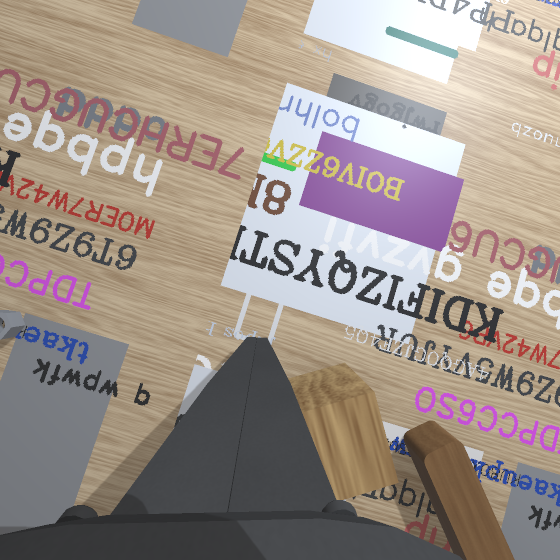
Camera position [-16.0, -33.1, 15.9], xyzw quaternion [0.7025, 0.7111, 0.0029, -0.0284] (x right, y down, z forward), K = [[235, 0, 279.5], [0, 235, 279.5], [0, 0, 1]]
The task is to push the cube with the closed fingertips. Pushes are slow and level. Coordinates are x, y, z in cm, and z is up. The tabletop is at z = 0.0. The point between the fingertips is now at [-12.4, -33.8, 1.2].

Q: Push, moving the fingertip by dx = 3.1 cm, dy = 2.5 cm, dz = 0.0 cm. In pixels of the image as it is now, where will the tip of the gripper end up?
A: [297, 397]

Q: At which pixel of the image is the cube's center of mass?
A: [330, 423]

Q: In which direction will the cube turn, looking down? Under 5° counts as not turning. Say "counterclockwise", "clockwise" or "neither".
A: counterclockwise
